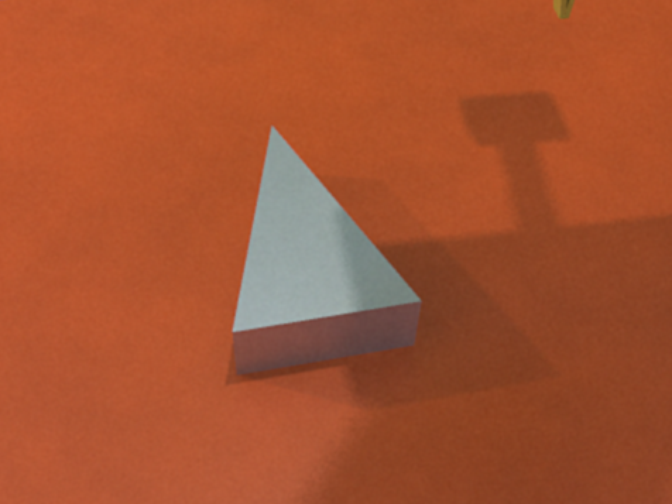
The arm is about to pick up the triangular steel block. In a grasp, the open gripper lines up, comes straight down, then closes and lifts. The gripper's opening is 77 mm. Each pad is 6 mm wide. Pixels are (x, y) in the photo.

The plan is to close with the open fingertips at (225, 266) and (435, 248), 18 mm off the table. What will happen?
It's held firmly, and lifts cleanly.
